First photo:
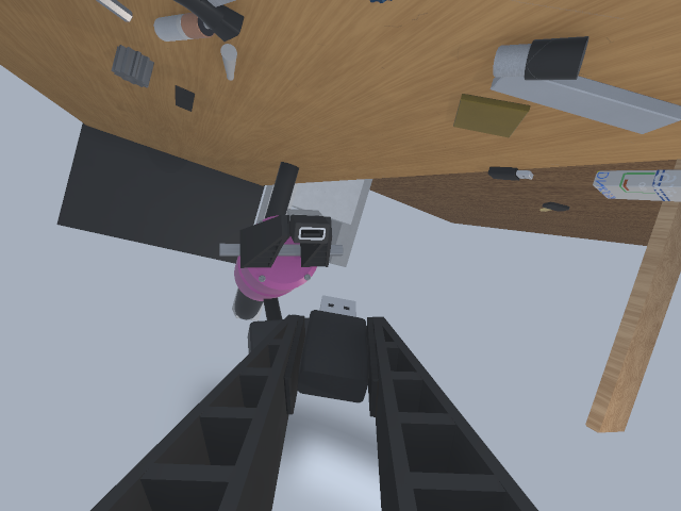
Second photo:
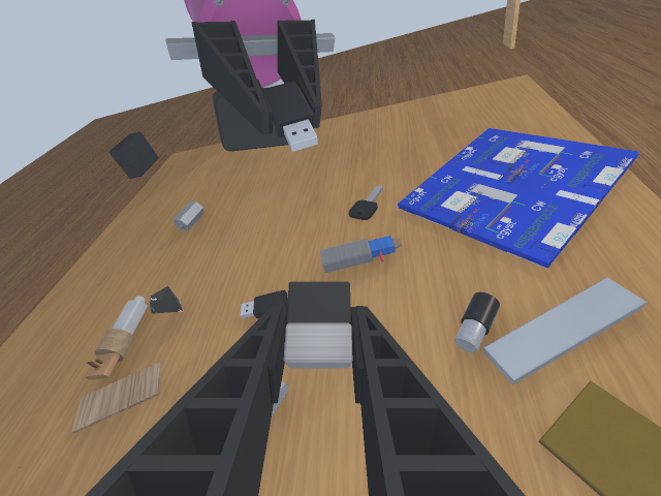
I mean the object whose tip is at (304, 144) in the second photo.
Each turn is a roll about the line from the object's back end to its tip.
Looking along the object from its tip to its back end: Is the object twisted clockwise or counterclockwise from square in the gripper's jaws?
Counterclockwise
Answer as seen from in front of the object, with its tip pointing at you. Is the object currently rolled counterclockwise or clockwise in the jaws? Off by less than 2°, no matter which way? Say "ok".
Counterclockwise
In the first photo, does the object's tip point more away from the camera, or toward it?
Away
